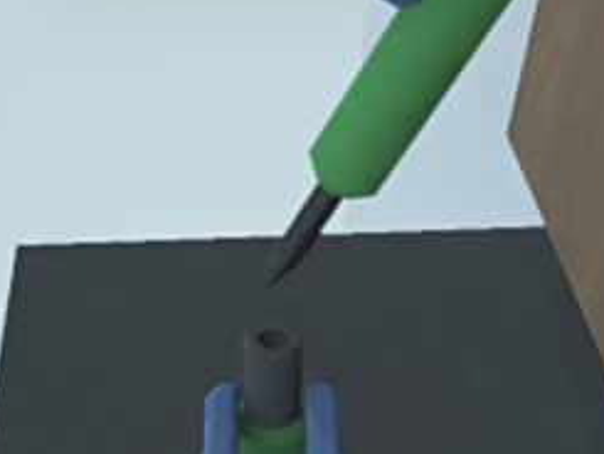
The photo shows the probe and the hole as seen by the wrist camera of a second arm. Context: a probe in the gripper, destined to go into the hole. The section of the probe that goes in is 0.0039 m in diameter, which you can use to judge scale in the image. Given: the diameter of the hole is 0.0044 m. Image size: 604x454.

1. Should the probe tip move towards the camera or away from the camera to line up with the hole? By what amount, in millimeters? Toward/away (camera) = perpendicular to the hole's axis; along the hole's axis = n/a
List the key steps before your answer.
Leading end at (266, 286), hole at (272, 338)
Gap along the axis ≈ 7.3 mm
Pushed straight in, it lands at (267, 330)
Its miss has a component of 8.6 px away from the camera
Scale that way ≈ 4.58 px/mm
Offset = 8.6 / 4.58 = 1.9 mm
Answer: towards, 1.9 mm
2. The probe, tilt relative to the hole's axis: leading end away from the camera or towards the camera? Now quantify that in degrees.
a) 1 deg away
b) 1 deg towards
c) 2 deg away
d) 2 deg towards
d
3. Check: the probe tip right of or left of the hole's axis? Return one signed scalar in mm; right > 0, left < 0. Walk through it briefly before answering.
Leading end at (266, 286), hole at (272, 338)
Gap along the axis ≈ 7.3 mm
Pushed straight in, it lands at (267, 330)
Its miss has a component of 5.5 px left
Scale that way ≈ 7.36 px/mm
Offset = 5.5 / 7.36 = 0.7 mm
Answer: -0.7
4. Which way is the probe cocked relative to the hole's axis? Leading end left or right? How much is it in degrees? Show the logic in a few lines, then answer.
Leading end at (266, 286)
30 mm back along its center line: (391, 99)
If it were straight, that would be at (265, 71)
The difference has a component of 127.0 px right
At about 8.68 px/mm, that's 127.0 / 8.68 = 14.6 mm
Its rear end leans asin(14.6 / 30) = 29° that way, so its leading end points left
Answer: left, 29 deg
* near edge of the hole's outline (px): (272, 349)
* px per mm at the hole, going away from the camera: 4.6
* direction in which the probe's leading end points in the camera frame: [-0.49, 0.72, 0.49]
